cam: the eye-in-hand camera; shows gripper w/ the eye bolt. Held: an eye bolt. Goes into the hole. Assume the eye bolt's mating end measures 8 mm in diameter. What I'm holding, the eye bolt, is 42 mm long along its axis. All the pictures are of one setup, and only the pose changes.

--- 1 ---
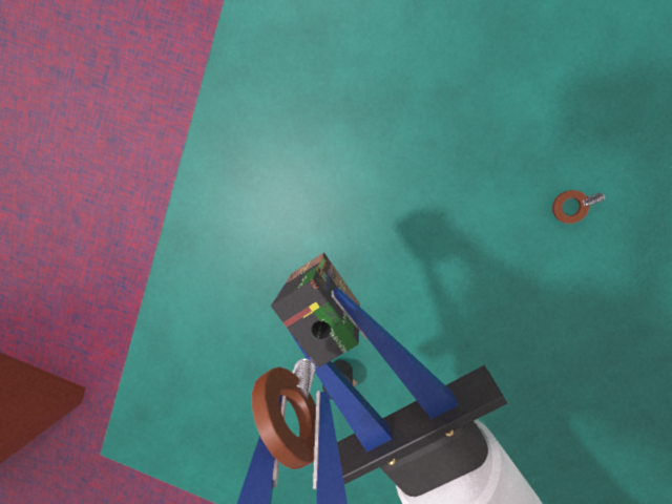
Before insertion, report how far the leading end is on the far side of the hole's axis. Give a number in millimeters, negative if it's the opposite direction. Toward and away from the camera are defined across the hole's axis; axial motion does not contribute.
7
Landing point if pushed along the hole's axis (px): [312, 342]

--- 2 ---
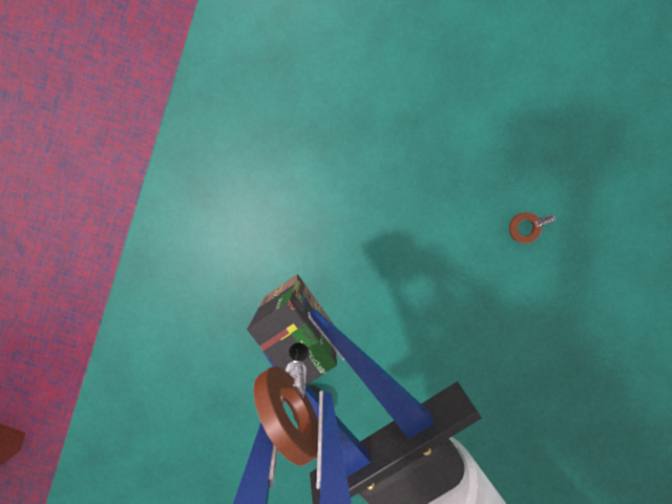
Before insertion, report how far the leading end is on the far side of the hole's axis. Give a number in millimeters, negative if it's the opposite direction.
0
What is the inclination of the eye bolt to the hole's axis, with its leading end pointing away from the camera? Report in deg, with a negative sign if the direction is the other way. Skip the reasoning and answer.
0
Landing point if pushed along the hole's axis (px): [299, 352]

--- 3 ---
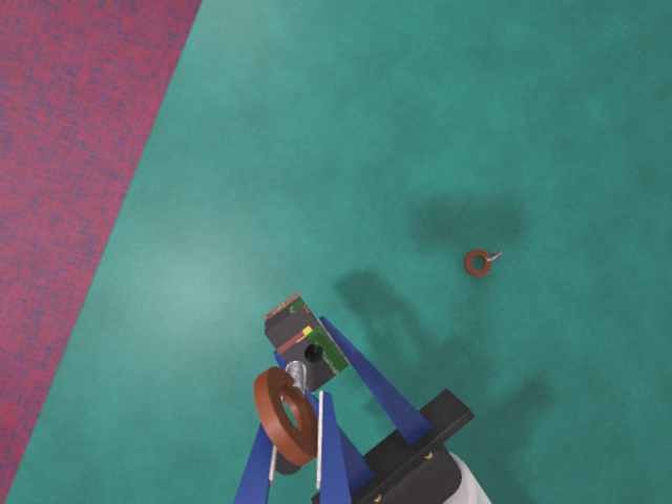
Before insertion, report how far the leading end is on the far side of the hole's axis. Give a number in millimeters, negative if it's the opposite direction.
-4
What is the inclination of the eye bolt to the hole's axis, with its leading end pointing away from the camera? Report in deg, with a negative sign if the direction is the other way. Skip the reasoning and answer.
-7
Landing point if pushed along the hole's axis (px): [292, 352]
